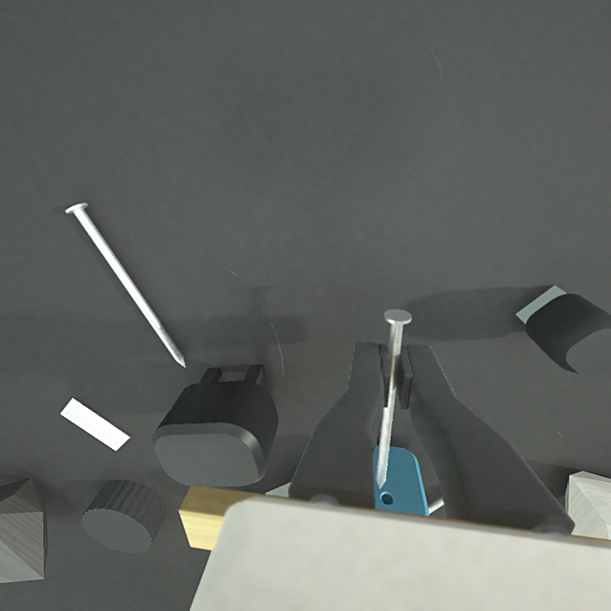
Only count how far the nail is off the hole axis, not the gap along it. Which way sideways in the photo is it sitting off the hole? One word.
left
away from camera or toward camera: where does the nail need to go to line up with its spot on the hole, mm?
toward camera, 1.0 mm
